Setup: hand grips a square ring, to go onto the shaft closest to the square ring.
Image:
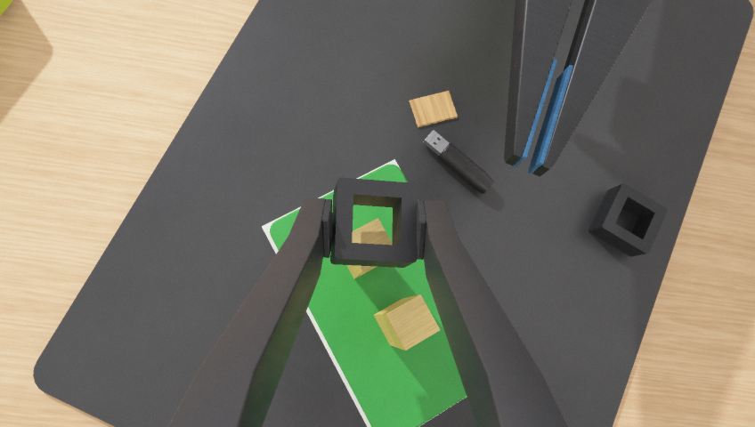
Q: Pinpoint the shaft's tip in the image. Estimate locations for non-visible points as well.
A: (370, 244)

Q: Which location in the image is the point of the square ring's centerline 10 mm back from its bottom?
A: (374, 222)

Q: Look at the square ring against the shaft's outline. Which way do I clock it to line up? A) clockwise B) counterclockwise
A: B

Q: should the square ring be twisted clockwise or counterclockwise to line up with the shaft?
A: counterclockwise

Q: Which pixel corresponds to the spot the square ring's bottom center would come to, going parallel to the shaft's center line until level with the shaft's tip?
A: (366, 233)

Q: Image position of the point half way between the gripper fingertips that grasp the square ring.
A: (374, 218)

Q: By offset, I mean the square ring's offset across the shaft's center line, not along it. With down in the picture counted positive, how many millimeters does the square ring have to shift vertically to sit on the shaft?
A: 4.6 mm

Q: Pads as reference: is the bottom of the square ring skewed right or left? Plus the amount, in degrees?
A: 10° left

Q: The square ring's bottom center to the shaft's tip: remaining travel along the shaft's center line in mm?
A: Hard to tell when looking along the axis: probably 1 to 23 mm. A look from the side would settle it.

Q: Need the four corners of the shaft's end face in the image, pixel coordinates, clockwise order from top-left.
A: (343, 236), (377, 217), (397, 252), (362, 271)

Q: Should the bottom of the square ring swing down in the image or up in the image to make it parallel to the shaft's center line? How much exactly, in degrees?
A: 2° up

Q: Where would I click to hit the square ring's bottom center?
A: (369, 228)

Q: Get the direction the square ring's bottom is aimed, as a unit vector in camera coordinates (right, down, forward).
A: [-0.18, 0.21, 0.96]

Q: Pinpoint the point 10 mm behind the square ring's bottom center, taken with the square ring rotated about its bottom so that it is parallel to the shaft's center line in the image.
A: (372, 223)

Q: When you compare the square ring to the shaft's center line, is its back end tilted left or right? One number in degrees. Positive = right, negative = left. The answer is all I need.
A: 4
